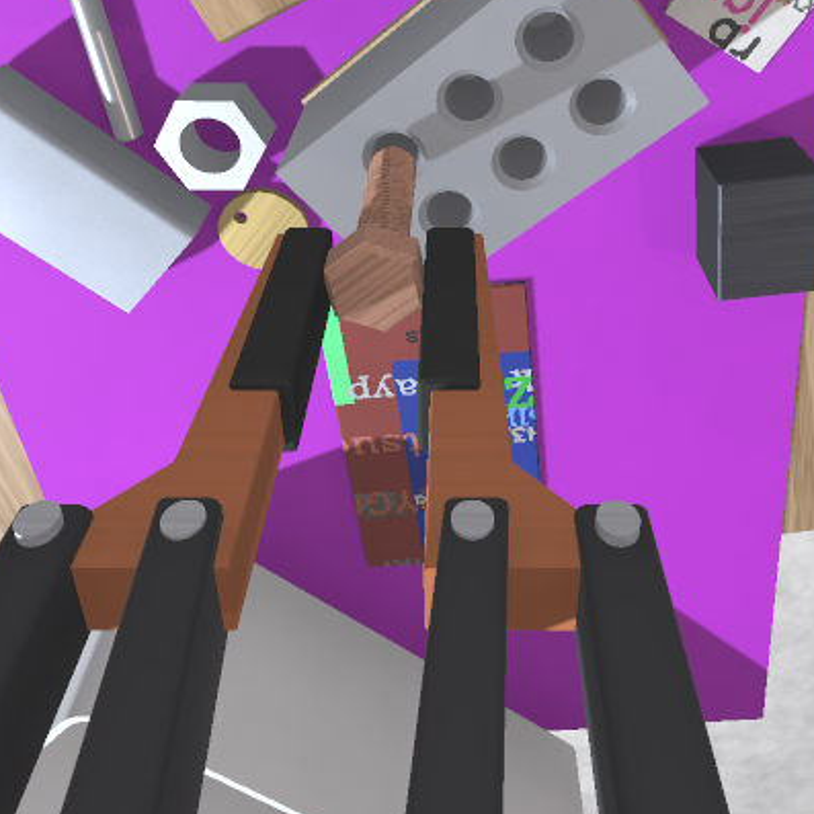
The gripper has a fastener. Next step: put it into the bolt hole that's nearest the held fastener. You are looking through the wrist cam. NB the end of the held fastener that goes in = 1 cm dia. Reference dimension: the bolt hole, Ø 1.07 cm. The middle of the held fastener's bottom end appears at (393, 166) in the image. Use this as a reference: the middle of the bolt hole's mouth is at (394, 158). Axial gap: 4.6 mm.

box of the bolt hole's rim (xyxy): [370, 135, 419, 179]
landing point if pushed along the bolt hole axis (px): (394, 156)
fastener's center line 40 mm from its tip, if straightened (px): (377, 272)
